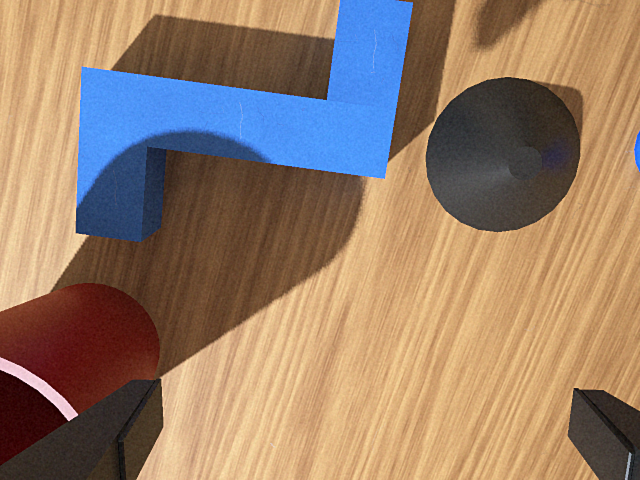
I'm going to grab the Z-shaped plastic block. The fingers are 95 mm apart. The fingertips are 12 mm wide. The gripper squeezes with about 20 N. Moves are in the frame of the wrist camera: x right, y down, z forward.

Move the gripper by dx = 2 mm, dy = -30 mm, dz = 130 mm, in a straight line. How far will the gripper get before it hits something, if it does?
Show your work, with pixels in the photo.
Path of the gripper's tip: [365, 407] to [347, 258]
Height above the table: 120 mm to -14 mm
After 120 mm, a finger hits the table at [458, 282].
Answer: About 120 mm
